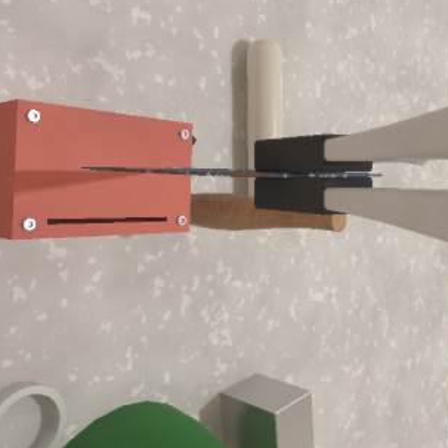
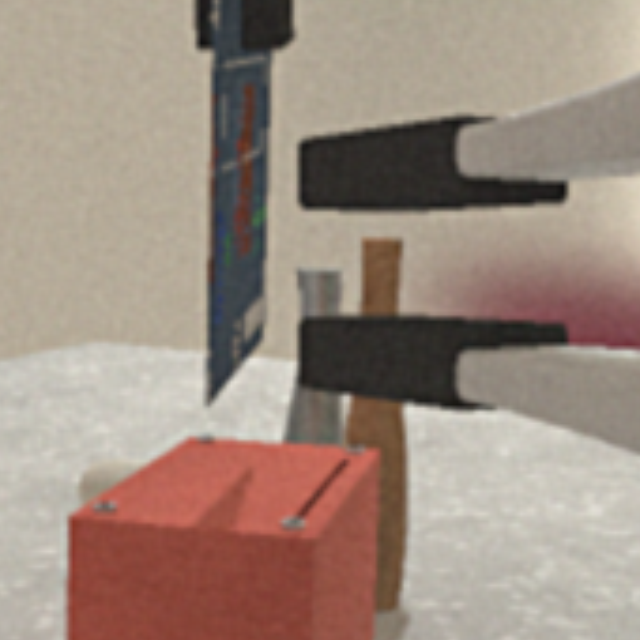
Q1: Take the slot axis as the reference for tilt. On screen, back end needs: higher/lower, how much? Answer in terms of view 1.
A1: Higher, 2°
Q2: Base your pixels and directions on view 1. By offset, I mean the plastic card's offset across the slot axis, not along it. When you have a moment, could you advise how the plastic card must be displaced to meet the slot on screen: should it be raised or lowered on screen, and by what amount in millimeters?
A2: Lowered, 20.6 mm
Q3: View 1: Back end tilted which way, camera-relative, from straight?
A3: Toward the camera.
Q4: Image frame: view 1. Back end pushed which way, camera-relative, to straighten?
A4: Away from the camera.
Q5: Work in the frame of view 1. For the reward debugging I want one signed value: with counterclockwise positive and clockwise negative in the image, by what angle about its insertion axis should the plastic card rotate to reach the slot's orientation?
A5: -2°
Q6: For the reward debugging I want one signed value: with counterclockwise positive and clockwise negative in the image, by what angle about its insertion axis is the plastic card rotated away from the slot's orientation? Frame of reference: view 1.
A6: 2°
